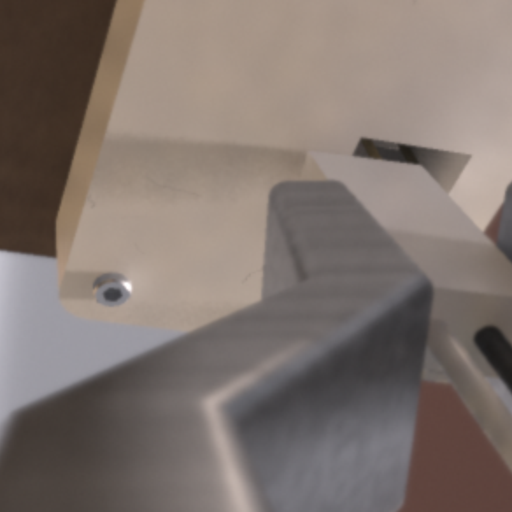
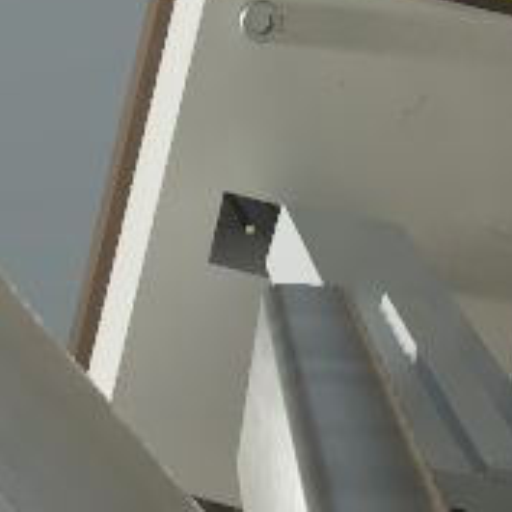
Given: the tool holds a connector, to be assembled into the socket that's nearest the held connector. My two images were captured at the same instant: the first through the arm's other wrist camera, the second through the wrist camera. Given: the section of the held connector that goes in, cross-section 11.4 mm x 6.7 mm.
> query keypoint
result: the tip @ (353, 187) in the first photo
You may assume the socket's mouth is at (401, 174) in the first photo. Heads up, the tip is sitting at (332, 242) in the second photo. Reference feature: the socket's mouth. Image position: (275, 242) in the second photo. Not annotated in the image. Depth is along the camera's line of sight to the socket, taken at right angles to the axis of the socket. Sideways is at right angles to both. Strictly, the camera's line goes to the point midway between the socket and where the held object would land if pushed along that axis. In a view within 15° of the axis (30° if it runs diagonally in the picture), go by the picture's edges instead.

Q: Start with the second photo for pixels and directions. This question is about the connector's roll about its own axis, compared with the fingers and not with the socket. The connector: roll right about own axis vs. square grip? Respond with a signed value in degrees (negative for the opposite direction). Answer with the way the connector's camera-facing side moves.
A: 9
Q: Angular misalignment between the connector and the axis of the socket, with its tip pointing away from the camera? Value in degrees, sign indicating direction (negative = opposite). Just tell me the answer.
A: -11
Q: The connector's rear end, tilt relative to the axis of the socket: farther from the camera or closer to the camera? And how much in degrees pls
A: 11 deg farther
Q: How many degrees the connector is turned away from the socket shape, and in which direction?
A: 3° counterclockwise
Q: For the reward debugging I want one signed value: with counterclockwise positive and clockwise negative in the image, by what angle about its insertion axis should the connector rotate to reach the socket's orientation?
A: -3°
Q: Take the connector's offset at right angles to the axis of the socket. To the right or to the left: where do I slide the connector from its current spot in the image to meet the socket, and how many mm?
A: To the left, 4.3 mm
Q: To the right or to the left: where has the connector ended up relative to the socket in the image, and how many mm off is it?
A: To the right, 4.3 mm
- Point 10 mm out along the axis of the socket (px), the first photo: (437, 241)
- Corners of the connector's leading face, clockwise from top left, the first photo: (307, 149), (420, 164), (398, 224), (289, 210)
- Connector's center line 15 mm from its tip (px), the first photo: (410, 265)
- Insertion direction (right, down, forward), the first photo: [-0.03, -0.62, 0.78]
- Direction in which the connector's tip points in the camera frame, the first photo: [-0.02, -0.43, 0.90]
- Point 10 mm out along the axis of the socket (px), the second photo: (315, 303)
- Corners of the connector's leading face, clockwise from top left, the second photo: (282, 200), (401, 222), (381, 283), (264, 262)
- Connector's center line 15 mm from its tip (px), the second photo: (410, 385)
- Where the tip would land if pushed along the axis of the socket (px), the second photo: (328, 237)
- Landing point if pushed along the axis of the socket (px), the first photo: (351, 180)
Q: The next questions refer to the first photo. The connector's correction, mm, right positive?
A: 4.6 mm
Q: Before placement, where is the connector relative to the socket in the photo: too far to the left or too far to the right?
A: It's too far to the left.
